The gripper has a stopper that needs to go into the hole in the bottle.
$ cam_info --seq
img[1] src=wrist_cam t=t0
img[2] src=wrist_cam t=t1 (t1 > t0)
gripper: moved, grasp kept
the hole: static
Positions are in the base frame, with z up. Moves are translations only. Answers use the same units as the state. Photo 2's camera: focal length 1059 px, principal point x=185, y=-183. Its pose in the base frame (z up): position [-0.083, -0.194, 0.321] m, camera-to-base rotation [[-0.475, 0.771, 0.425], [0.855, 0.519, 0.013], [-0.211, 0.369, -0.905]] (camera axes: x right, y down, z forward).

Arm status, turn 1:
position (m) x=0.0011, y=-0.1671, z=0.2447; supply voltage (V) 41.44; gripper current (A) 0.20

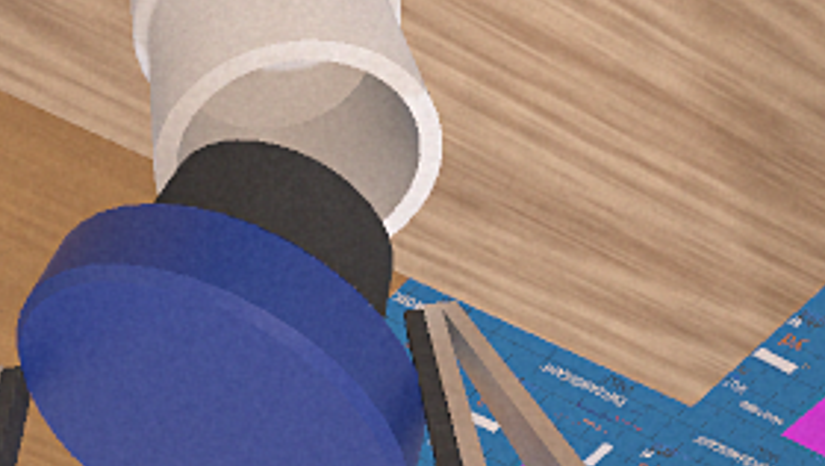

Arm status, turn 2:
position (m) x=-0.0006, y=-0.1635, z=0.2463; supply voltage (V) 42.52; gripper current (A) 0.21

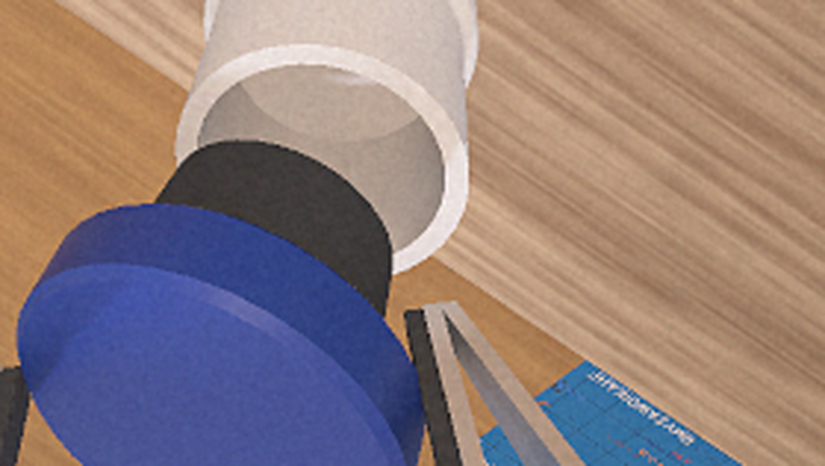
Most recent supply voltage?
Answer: 42.52 V
